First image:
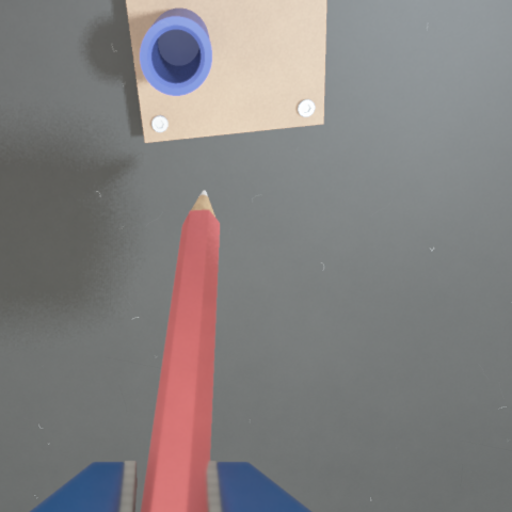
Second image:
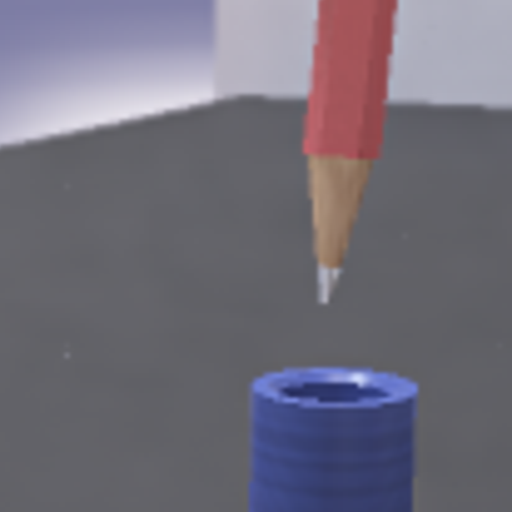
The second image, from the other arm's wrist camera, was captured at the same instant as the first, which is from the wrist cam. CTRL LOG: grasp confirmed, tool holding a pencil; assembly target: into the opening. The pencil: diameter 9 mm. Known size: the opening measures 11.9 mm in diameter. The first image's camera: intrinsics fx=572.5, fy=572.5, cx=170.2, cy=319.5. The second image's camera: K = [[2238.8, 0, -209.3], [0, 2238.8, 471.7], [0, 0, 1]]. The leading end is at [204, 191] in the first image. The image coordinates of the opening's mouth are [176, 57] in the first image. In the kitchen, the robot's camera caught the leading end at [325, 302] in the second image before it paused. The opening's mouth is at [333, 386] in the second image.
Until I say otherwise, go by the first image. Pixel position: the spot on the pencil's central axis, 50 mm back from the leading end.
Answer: [193, 306]
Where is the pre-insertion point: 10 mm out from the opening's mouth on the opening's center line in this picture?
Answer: [174, 63]
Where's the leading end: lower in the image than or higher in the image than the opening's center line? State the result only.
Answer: Lower
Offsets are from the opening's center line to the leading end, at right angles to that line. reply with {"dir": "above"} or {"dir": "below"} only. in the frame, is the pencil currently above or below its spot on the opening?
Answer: {"dir": "below"}
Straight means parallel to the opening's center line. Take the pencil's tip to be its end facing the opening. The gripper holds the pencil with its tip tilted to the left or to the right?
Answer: The tip is tilted to the right.
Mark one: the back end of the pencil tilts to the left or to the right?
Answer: left
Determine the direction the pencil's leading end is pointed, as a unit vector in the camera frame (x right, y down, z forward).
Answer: [0.09, -0.62, 0.78]
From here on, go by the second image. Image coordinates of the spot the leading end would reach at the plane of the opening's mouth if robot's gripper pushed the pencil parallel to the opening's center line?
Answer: [324, 323]
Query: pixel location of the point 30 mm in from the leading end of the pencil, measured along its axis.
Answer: [352, 51]
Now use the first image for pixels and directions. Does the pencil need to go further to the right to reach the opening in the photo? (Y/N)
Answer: N
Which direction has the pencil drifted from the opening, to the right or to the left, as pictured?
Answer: It has drifted to the right.
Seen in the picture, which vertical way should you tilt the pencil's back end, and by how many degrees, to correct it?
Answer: Up, 7°
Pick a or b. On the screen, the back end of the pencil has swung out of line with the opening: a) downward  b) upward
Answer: a
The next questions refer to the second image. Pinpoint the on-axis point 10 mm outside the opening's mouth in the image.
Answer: [336, 295]
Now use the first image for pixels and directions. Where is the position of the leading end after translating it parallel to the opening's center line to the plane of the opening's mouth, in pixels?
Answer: [204, 188]
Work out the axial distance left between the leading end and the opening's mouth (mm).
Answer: 2.6 mm
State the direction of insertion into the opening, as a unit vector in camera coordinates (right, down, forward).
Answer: [0.03, -0.52, 0.85]
